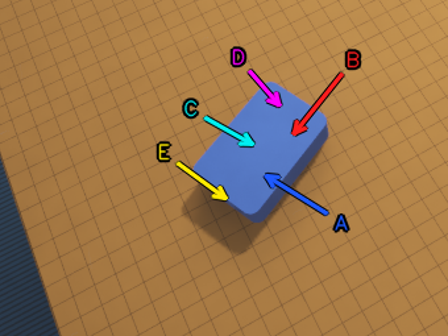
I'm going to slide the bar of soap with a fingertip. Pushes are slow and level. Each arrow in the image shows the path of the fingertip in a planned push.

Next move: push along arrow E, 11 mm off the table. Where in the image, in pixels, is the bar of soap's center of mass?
(263, 151)

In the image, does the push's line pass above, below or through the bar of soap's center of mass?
Below it

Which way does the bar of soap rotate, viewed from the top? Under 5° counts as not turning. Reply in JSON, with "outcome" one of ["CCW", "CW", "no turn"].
{"outcome": "CCW"}
